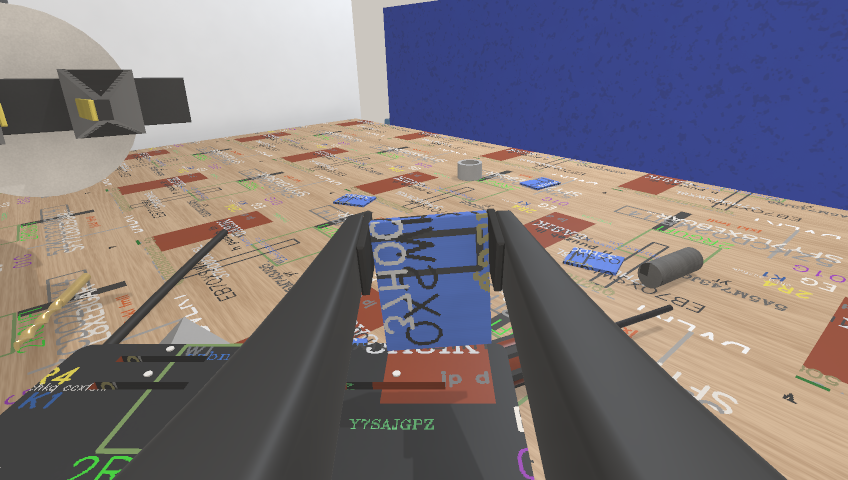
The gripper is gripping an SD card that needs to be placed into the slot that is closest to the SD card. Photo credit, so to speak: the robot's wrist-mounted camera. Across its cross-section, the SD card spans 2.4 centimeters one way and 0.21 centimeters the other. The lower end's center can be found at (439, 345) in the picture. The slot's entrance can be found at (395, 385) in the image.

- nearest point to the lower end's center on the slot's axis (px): (392, 346)

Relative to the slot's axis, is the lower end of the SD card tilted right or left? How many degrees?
3.3° right

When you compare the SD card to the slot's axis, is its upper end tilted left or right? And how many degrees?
3.3° left

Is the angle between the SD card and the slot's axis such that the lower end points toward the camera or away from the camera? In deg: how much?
0.4° toward
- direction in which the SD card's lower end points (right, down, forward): [0.09, 0.91, 0.40]
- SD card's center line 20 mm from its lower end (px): (432, 268)

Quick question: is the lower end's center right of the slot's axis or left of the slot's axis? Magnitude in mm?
11 mm right

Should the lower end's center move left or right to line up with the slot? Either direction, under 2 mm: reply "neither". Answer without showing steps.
left

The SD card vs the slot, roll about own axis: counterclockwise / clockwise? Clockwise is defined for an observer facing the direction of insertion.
counterclockwise

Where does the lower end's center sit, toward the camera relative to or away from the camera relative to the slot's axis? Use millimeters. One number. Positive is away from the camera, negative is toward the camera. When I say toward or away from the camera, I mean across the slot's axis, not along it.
-1
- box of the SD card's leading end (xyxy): [387, 338, 491, 351]
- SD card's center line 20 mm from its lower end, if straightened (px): (437, 268)
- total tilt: 3.3°
